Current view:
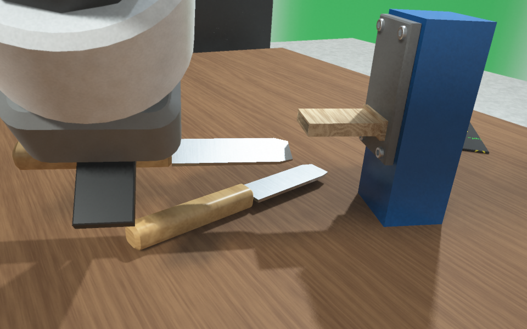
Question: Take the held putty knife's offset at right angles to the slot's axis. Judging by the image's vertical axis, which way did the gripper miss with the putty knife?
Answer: Down
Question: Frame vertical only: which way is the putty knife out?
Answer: Toward the bottom
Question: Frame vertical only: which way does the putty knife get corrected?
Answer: Toward the top
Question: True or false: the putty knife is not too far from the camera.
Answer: False
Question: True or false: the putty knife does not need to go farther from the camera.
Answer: True
